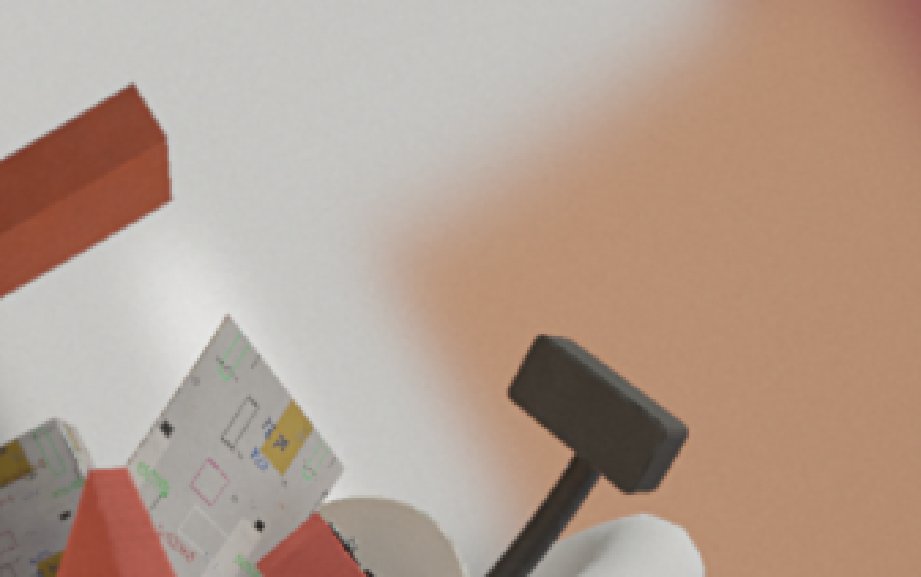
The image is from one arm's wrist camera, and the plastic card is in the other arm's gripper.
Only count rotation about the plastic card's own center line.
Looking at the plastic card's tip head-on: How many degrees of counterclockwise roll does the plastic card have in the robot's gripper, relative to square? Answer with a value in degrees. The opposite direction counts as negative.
17

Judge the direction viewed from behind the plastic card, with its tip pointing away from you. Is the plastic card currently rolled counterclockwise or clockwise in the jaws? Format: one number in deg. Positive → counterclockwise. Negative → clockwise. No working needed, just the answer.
-17

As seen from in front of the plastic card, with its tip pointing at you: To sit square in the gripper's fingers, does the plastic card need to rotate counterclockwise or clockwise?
clockwise

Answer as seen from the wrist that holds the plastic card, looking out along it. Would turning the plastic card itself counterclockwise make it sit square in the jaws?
yes
